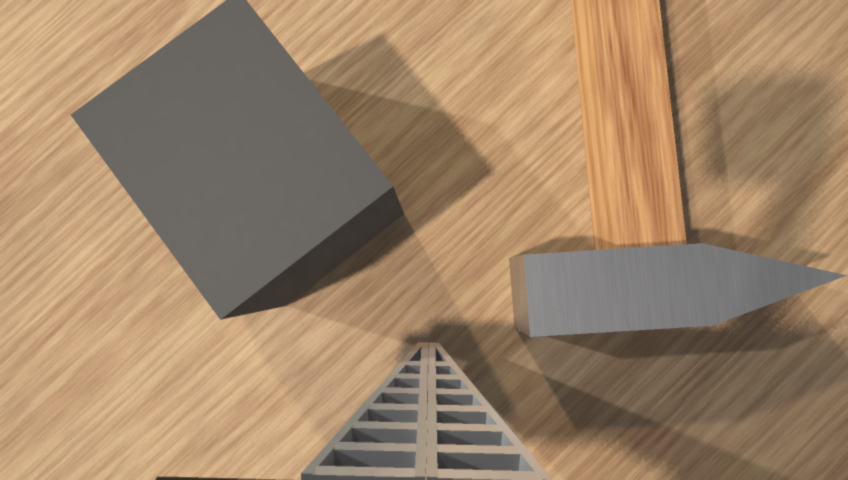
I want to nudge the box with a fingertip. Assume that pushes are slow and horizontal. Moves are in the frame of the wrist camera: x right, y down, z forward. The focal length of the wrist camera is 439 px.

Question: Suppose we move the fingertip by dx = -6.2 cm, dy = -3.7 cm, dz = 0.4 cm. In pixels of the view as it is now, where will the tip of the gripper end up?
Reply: (254, 247)

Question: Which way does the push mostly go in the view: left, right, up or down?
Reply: left

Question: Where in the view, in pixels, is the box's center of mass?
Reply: (266, 172)

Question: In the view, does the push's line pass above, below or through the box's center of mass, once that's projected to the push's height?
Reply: Below it

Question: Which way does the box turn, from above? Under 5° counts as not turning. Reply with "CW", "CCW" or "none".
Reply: CW

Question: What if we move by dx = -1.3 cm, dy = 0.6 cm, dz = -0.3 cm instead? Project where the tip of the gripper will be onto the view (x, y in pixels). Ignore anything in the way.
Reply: (391, 375)

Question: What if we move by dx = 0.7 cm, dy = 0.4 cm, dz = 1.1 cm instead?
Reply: (446, 357)
